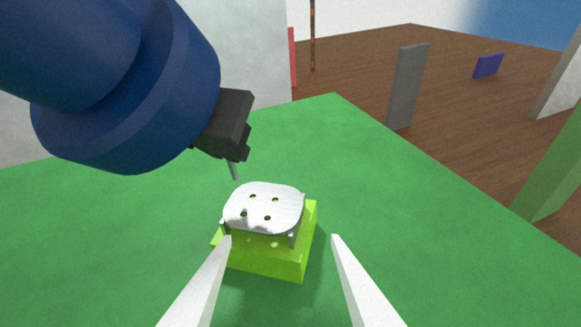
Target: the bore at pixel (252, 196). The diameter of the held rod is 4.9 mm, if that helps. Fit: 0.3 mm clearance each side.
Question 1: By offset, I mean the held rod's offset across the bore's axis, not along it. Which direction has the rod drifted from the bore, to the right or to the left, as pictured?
It has drifted to the left.
